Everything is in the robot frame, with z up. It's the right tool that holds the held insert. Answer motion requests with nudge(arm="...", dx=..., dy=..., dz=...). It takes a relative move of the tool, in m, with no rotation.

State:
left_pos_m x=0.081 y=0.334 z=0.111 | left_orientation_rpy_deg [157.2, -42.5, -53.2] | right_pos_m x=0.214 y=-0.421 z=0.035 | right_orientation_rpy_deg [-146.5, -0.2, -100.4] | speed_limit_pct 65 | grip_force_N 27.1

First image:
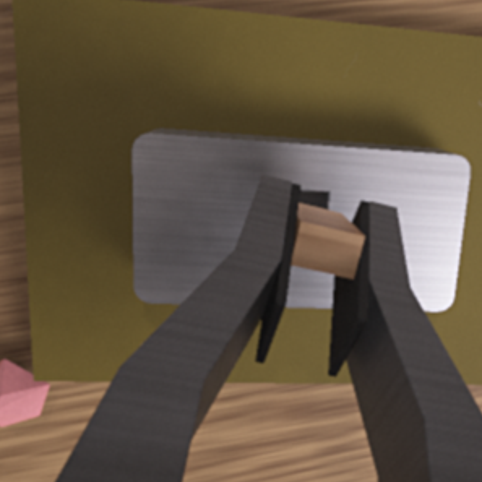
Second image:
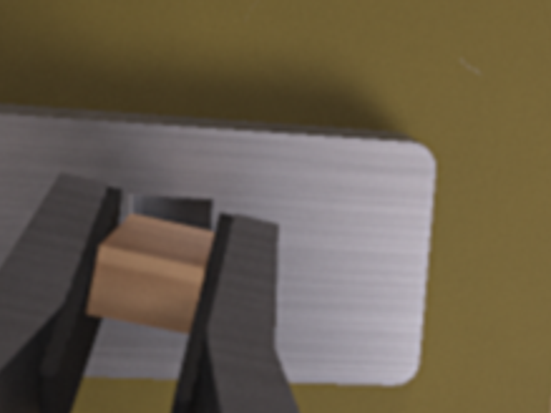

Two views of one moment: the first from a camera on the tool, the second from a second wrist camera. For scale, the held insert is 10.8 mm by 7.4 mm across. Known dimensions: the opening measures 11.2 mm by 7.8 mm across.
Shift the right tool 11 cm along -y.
nudge(arm="right", dx=0.000, dy=-0.110, dz=0.000)
